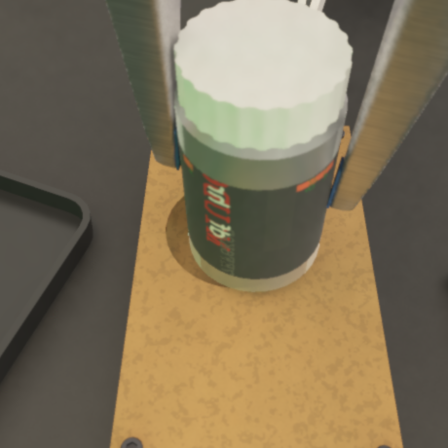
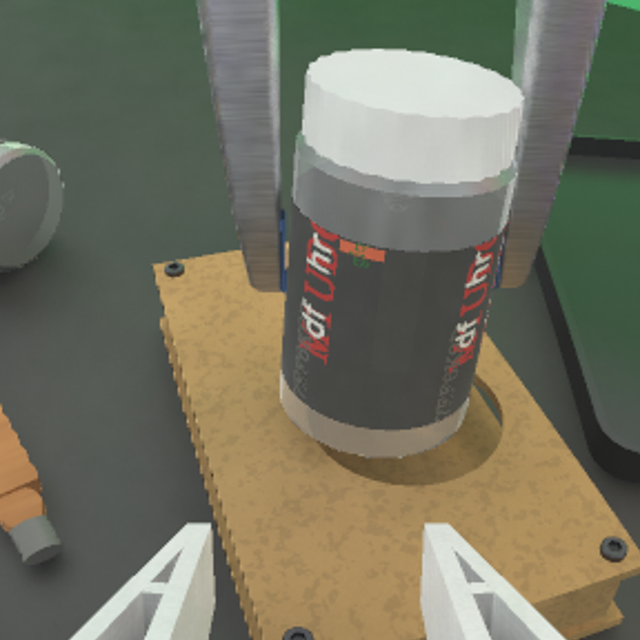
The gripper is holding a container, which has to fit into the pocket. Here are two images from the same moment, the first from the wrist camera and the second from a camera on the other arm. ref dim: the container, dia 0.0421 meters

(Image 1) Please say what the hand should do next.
Tilt the container's back end 5 deg right and 3 deg to the far side, pivoting on its lower end. Move the container 7.3 mm left and 3.2 mm to the far side. Then slide it straight in.
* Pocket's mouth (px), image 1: (233,231)
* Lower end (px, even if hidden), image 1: (254,238)
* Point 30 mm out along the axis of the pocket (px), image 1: (241,168)
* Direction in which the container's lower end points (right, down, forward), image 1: [-0.01, 0.60, 0.80]
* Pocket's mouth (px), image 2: (406,412)
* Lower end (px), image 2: (372,400)
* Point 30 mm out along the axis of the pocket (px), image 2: (416,306)
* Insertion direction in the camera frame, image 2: [-0.01, 0.78, 0.63]
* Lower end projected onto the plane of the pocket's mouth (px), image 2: (371,407)
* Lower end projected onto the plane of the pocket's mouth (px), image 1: (253,242)

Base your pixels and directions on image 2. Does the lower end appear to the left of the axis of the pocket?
Yes

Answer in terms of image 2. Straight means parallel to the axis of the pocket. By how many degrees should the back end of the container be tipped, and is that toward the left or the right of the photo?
4°, toward the left.

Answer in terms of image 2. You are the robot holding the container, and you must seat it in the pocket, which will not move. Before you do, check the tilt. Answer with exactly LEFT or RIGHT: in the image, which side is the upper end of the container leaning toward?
RIGHT
